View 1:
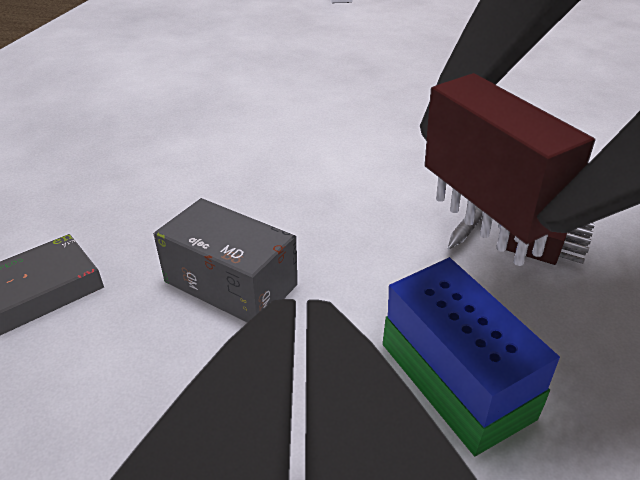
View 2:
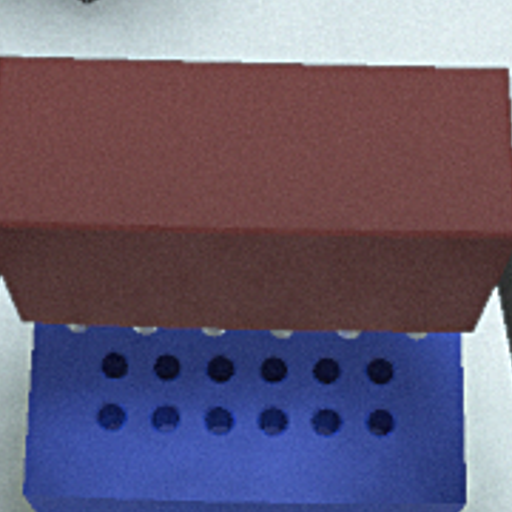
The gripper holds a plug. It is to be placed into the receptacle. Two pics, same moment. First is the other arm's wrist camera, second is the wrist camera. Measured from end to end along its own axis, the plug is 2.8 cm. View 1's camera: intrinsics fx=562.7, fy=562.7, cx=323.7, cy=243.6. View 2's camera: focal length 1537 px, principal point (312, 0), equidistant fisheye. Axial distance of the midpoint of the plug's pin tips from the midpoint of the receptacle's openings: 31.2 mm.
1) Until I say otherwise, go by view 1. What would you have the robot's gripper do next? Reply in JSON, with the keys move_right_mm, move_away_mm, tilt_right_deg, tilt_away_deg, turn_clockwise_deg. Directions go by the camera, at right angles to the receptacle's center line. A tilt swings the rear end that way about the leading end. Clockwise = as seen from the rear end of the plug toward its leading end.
{"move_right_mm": -0.1, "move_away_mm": -0.1, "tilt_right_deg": 0, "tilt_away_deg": 0, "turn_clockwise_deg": 0}
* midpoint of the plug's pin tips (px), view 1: (485, 224)
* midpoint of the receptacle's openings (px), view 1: (468, 318)
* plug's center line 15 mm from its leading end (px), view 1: (496, 167)
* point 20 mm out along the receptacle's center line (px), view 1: (478, 261)
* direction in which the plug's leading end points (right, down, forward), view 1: [0.05, 0.75, 0.66]
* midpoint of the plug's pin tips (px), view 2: (248, 292)
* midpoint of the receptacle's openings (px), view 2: (246, 394)
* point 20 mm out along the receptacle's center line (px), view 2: (247, 333)
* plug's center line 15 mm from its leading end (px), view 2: (249, 222)
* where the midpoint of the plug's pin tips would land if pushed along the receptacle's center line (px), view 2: (246, 395)
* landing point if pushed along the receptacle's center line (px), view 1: (468, 318)
